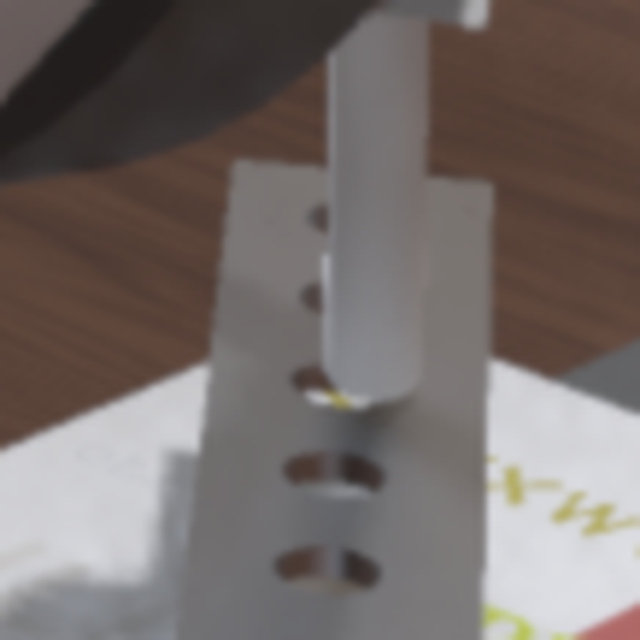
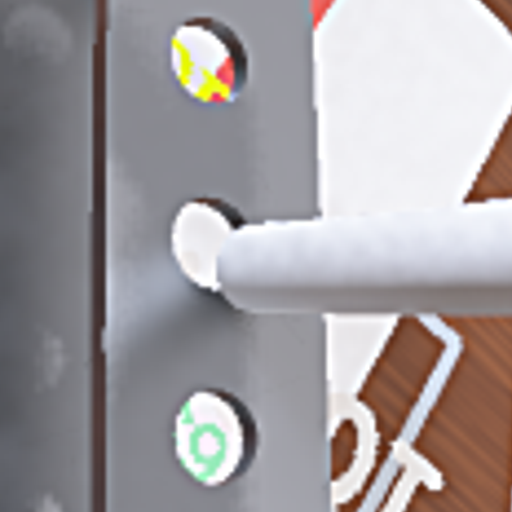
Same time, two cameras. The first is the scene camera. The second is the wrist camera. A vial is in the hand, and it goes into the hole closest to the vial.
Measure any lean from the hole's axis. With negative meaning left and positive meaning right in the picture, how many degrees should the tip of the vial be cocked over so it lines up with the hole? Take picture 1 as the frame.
-4°

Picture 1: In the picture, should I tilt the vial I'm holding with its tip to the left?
Yes

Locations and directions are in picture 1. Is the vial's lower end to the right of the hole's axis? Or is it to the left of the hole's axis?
right

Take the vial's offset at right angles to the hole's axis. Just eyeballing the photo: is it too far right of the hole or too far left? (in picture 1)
It's too far right.

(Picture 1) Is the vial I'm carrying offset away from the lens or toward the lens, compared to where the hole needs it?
It's offset toward the lens.

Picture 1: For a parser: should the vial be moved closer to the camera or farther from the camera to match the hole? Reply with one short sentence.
It should be moved farther from the camera.

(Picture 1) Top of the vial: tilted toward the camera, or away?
Toward
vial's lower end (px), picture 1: (374,377)
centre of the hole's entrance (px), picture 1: (341,384)
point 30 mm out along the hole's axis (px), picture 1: (366,106)
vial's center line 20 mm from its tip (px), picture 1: (376,207)
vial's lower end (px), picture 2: (250,268)
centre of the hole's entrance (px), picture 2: (213,242)
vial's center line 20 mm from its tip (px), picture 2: (347,265)
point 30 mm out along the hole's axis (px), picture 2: (379,180)
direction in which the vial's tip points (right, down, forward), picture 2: [-0.47, 0.20, 0.86]
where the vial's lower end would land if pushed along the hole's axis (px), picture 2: (238,272)
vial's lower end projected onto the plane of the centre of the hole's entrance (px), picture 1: (372,399)
